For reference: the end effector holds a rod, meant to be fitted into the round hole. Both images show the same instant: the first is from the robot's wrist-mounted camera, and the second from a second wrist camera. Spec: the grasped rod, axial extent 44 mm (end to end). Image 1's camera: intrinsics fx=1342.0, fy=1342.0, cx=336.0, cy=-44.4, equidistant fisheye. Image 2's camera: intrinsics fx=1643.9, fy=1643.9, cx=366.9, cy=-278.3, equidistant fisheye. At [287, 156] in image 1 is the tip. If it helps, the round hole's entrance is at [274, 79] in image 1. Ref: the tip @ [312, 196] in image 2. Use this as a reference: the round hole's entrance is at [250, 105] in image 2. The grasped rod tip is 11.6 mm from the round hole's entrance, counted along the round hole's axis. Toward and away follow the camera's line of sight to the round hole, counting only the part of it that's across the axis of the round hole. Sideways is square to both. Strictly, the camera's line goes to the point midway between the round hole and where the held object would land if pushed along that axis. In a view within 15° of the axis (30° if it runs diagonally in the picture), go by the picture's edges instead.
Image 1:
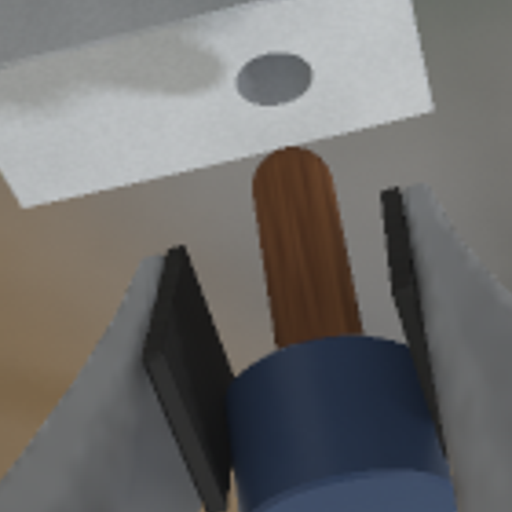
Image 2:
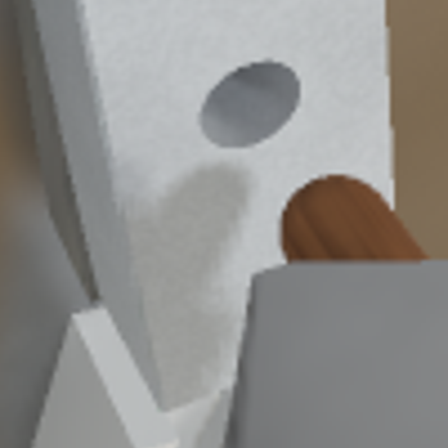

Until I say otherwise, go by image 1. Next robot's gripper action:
It's lined up and straight, so push it straight in.
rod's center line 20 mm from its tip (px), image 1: [314, 307]
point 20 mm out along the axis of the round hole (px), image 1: [298, 217]
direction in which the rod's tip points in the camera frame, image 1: [-0.16, -0.66, 0.73]
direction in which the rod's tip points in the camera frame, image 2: [-0.46, -0.43, 0.78]
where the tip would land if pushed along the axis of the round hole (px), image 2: [249, 106]
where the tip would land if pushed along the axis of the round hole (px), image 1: [274, 79]
